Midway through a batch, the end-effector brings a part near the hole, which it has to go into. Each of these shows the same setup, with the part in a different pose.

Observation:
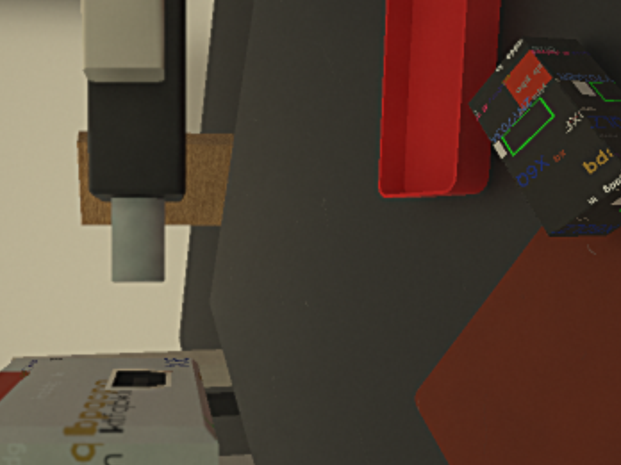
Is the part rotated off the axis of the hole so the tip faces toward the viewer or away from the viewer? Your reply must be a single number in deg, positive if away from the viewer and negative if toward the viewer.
0

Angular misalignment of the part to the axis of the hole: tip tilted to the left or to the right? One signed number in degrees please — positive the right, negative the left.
0

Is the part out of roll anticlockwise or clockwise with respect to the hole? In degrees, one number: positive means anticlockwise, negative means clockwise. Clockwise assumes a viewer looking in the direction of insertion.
0

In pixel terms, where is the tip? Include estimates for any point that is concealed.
[139, 280]

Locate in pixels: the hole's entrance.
[140, 379]

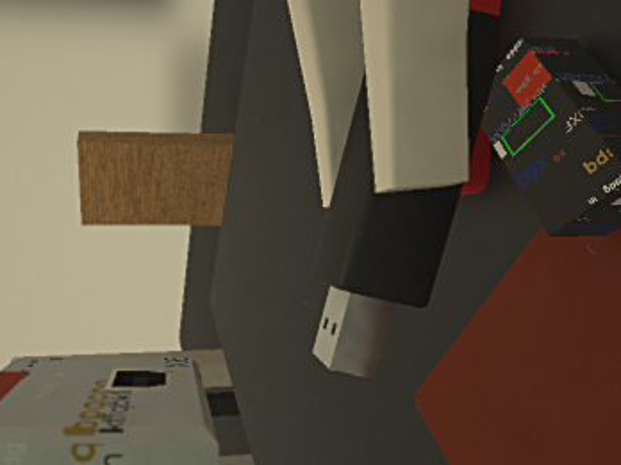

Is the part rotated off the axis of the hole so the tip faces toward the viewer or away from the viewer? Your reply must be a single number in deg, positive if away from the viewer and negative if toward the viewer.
1

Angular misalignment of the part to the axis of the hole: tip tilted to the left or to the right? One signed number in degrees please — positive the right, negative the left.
-13

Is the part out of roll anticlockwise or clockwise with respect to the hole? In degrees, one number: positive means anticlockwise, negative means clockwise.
0

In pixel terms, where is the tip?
[343, 366]

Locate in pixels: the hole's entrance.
[140, 379]

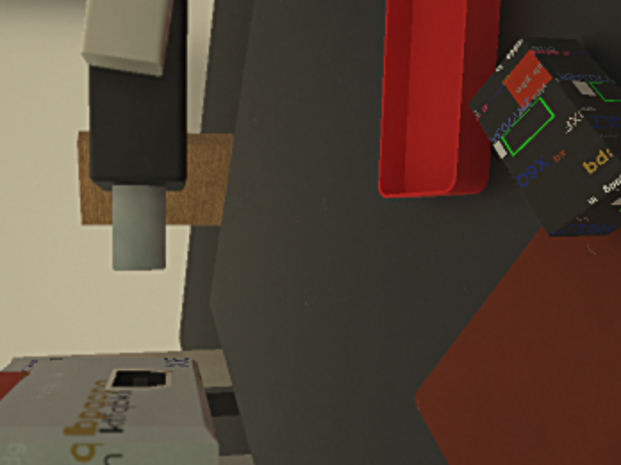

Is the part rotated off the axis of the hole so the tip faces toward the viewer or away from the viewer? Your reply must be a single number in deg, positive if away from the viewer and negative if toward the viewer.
0

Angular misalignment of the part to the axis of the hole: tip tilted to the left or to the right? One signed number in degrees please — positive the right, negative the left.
0

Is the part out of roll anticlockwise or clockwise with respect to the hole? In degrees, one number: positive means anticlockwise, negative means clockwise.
0

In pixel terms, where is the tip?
[140, 268]

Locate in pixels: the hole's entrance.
[140, 379]

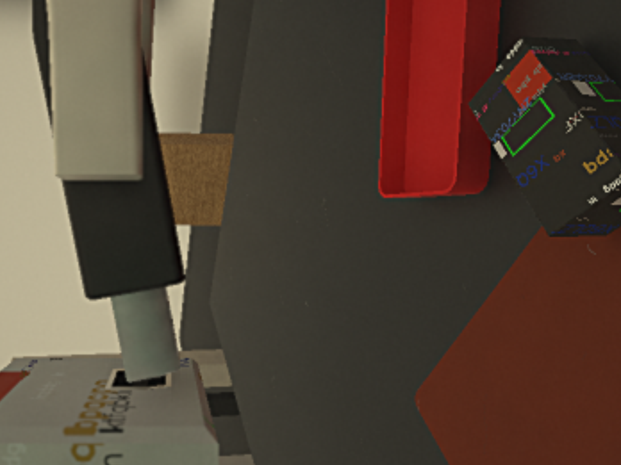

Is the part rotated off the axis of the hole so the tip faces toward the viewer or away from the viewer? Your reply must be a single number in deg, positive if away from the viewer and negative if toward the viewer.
0

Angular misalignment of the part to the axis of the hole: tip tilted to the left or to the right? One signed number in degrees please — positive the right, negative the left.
11

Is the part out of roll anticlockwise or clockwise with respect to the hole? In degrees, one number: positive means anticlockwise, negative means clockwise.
-1

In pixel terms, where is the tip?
[155, 369]

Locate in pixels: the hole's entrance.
[140, 379]

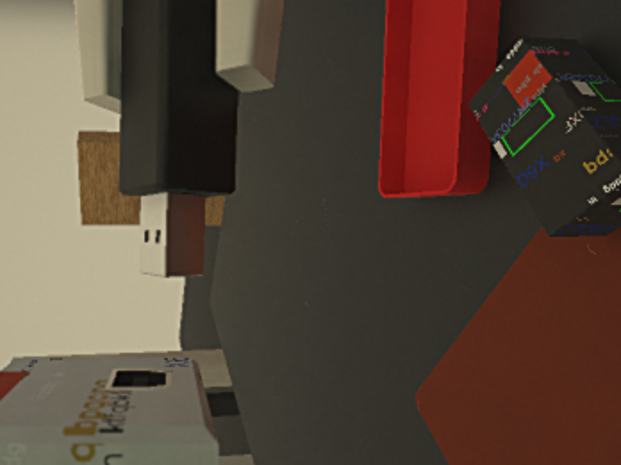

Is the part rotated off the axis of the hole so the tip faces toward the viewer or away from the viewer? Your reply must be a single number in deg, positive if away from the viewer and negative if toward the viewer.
0

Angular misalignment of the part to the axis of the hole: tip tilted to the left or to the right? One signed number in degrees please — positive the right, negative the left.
-1

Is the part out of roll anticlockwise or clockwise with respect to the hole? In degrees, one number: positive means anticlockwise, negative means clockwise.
30

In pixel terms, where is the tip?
[172, 274]

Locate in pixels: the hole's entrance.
[140, 379]
